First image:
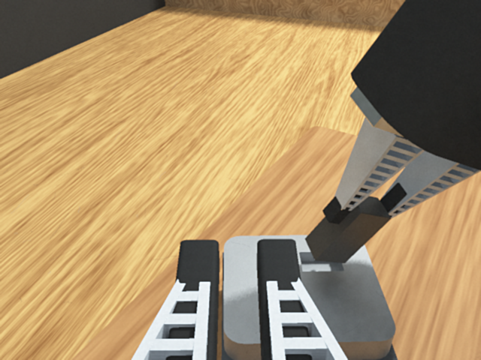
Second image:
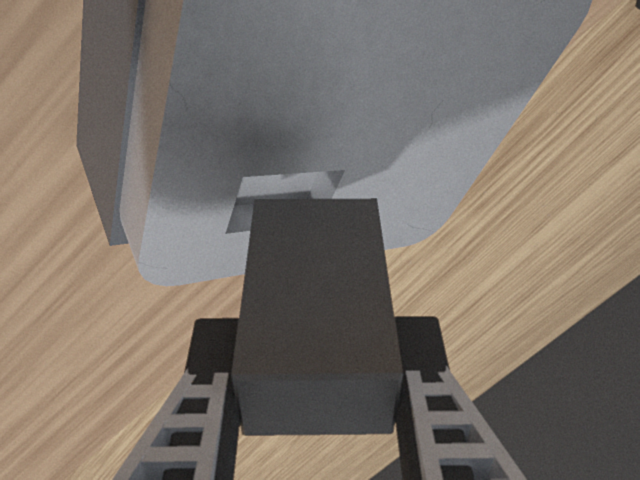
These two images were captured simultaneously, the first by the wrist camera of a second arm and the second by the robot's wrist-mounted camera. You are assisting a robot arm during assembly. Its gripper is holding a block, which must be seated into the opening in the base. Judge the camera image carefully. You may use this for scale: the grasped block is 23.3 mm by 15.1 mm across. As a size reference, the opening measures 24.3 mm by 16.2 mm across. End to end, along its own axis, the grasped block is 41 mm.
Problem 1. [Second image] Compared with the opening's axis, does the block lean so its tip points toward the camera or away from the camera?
Away
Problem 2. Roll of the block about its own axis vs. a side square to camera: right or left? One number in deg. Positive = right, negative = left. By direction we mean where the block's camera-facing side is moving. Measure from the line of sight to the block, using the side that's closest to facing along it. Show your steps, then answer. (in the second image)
Across its tip, its midline runs from (260, 228) to (371, 227)
Square to the camera, that would run from (260, 228) to (371, 227)
So it's rolled about 0°
So: 0
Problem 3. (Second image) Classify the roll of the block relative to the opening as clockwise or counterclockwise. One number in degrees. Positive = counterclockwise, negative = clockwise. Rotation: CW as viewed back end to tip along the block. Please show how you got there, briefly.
Across its tip, its midline runs from (260, 228) to (371, 227)
Matched to the opening, that would run from (262, 214) to (367, 240)
So it's rolled about 18° counterclockwise
So: +18
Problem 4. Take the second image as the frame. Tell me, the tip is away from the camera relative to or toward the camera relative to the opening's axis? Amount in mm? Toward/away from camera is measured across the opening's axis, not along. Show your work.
The second image: tip at (316, 227), opening at (285, 201)
The first image: tip at (324, 251), opening at (321, 261)
Let g be the gap along the axis, d the offset away from the second image's camera, and s the offset to the right in the second image
s ≈ 2.6 mm
In the second image it looks 7.4 mm out along the axis: 0.8 g + 0.59 d - 0.01 s = 7.4
In the first image it looks 1.0 mm across the axis (right is positive): -0.81 d - 0.59 s = 1.0
Solving: g = 11.6 mm, d = -3.1 mm
So: 3.1 mm toward
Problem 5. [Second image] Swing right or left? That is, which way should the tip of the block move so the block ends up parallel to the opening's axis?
Left
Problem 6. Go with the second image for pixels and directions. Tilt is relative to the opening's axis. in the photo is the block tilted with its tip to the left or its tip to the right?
right
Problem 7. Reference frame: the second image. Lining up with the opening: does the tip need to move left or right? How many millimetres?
2.6 mm left
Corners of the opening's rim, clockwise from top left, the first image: (298, 252), (338, 251), (344, 270), (302, 271)
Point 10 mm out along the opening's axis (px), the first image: (322, 248)
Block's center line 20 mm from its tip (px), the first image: (345, 229)
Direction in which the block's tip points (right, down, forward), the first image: [-0.48, 0.69, 0.54]
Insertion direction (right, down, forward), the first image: [-0.01, 0.83, 0.56]
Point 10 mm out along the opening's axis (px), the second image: (305, 235)
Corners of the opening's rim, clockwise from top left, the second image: (242, 177), (345, 169), (320, 221), (225, 234)
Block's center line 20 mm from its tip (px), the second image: (316, 301)
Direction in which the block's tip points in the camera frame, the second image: [-0.01, -0.65, 0.76]
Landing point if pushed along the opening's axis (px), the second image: (291, 187)
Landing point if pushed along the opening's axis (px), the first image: (322, 266)
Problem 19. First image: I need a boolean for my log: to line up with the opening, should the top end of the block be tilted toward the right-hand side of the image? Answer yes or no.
no
